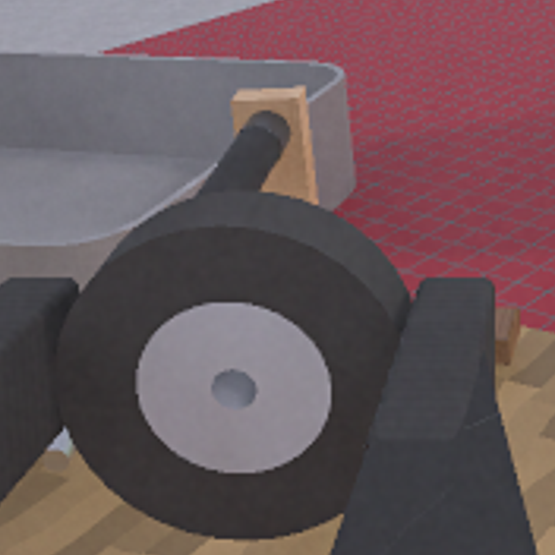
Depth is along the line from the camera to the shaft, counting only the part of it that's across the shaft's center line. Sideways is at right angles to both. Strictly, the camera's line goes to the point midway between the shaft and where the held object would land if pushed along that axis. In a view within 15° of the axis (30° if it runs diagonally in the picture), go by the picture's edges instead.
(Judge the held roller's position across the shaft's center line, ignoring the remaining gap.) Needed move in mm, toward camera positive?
-30.0 mm
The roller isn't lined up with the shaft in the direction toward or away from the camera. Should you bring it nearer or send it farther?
Farther
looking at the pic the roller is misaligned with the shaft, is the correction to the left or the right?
to the left
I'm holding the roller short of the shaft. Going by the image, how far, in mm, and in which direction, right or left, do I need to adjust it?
12.9 mm, left
